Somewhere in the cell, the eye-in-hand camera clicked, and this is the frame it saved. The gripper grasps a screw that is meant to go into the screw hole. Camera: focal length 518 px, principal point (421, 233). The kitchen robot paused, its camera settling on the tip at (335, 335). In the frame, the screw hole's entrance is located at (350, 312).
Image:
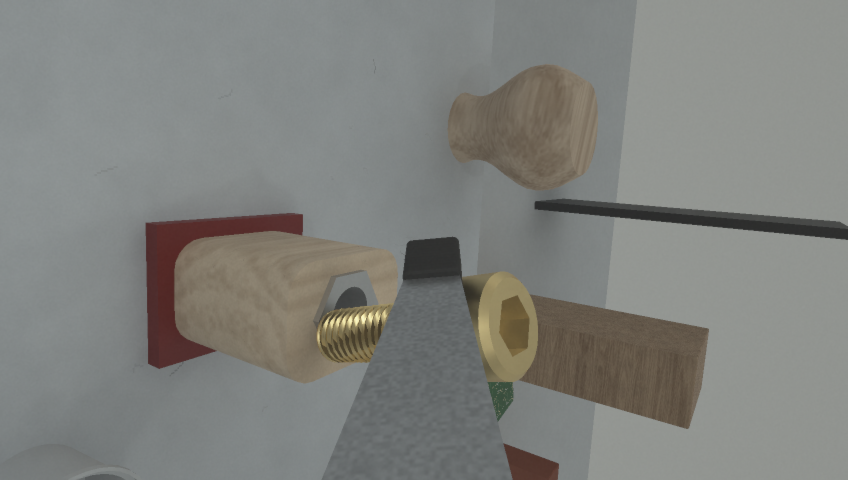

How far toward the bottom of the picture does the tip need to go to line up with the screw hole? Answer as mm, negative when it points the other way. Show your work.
Tip at (335, 335), screw hole at (350, 312)
Gap along the axis ≈ 2.3 mm
Pushed straight in, it lands at (330, 334)
Its miss has a component of 26.8 px toward the bottom of the picture
Scale that way ≈ 3.31 px/mm
Offset = 26.8 / 3.31 = 8.1 mm
Answer: -8.1
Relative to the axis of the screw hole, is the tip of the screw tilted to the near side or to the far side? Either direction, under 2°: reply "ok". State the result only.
Far side
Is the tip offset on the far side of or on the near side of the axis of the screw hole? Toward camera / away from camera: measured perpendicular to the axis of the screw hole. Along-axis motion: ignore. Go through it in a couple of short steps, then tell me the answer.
Tip at (335, 335), screw hole at (350, 312)
Gap along the axis ≈ 2.3 mm
Pushed straight in, it lands at (330, 334)
Its miss has a component of 13.2 px to the near side
Scale that way ≈ 2.06 px/mm
Offset = 13.2 / 2.06 = 6.4 mm
Answer: Near side
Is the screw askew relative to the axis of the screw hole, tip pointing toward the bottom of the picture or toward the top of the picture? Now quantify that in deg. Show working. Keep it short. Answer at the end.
Tip at (335, 335)
50 mm back along its center line: (474, 327)
If it were straight, that would be at (486, 381)
The difference has a component of 48.2 px toward the top of the picture
At about 4.2 px/mm, that's 48.2 / 4.2 = 11.5 mm
Its back end leans asin(11.5 / 50) = 13° that way, so its tip points toward the bottom of the picture
Answer: Down, 13°
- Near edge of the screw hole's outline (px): (334, 307)
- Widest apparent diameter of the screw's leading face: 49 px
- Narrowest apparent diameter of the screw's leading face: 37 px
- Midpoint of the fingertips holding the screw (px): (441, 311)
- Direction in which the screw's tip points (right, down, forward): [-0.76, 0.16, 0.62]
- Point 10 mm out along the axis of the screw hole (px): (375, 318)
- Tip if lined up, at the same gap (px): (356, 313)
